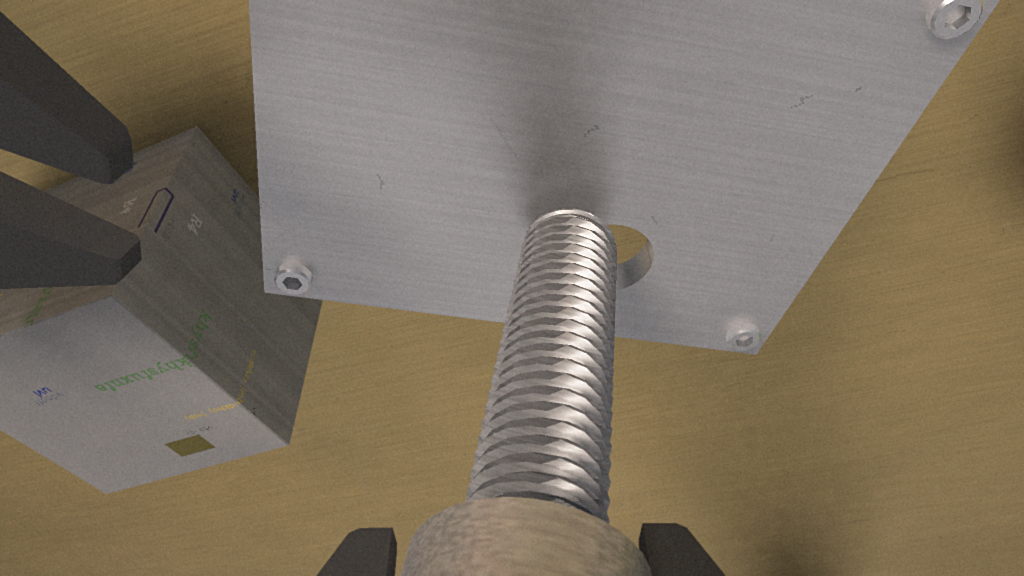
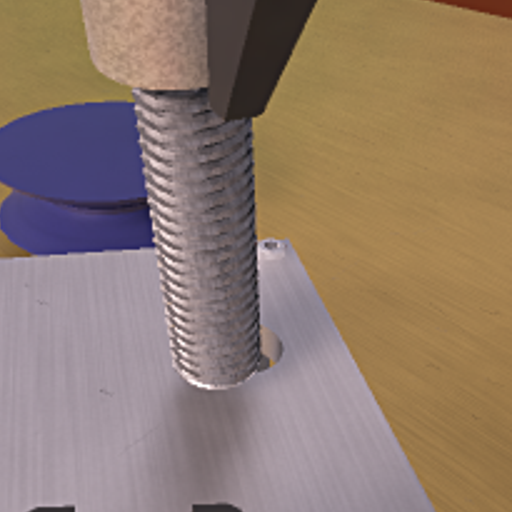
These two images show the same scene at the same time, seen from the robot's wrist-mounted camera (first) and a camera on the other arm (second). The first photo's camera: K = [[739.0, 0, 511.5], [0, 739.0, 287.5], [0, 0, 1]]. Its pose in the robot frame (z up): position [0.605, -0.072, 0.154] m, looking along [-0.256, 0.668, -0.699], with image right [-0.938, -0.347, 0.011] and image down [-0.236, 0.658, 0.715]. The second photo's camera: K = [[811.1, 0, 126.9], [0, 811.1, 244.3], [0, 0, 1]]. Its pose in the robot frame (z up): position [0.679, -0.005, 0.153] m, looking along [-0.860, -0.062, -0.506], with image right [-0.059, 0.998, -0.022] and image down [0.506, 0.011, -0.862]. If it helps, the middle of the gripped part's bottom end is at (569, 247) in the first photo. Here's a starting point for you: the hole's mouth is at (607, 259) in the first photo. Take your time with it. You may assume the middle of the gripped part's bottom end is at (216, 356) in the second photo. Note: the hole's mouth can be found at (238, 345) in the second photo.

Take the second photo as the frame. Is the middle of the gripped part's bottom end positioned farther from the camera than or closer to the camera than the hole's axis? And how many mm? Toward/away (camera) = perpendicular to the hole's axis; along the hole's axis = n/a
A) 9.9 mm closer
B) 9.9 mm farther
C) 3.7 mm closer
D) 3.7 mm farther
A
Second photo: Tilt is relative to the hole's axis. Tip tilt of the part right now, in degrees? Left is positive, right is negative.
-5°
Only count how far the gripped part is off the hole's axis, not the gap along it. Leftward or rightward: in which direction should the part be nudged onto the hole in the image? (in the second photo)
Rightward
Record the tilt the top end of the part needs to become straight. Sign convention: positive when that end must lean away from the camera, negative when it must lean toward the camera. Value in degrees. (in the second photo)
11°
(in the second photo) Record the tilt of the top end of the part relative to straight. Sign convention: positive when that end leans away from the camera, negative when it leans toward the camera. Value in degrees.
-11°
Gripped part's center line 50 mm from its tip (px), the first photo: (539, 487)
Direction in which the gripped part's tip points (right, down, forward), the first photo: [0.13, -0.59, 0.80]
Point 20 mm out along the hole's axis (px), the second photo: (243, 254)
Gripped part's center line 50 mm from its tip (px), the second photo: (193, 113)
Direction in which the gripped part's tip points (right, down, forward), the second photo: [0.13, 0.75, 0.65]
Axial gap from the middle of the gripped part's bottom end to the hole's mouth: 4.8 mm
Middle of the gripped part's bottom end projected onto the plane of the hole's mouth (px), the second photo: (215, 378)
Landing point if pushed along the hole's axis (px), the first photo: (568, 228)
